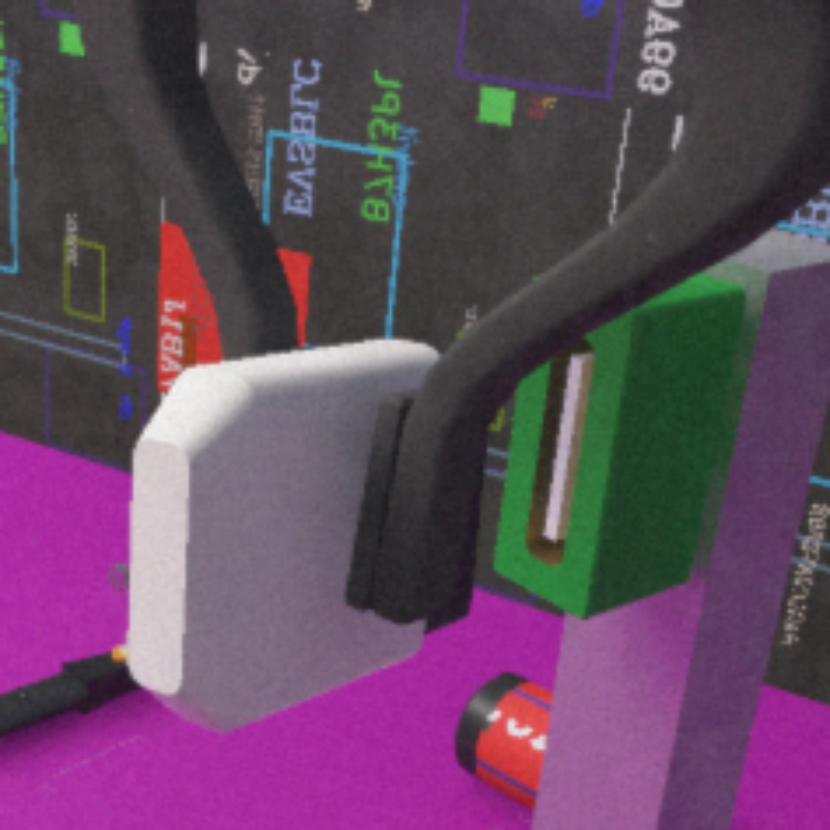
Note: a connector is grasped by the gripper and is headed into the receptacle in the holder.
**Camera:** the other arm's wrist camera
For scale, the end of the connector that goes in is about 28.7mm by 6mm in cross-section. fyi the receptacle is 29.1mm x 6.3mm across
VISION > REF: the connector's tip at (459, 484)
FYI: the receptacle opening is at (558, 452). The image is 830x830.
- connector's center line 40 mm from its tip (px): (191, 559)
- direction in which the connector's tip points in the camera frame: [0.66, -0.19, 0.73]
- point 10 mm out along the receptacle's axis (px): (497, 468)
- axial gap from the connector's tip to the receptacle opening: 27.1 mm
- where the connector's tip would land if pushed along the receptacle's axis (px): (637, 434)
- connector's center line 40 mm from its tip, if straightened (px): (124, 577)
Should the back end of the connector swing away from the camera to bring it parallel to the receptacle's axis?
yes
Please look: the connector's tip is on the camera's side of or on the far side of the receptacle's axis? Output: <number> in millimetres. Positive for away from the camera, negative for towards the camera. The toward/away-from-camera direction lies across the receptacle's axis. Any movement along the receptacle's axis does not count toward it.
-12.5
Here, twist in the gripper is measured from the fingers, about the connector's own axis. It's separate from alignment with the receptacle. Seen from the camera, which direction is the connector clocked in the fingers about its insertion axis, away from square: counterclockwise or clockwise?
counterclockwise
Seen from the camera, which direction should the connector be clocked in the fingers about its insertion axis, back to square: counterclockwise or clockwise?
clockwise
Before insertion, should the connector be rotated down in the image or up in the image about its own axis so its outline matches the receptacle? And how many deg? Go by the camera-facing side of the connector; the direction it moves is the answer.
down, 7 degrees
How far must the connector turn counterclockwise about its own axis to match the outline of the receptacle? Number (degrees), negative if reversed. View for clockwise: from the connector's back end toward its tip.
-7
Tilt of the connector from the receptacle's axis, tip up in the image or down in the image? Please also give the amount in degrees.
0 degrees
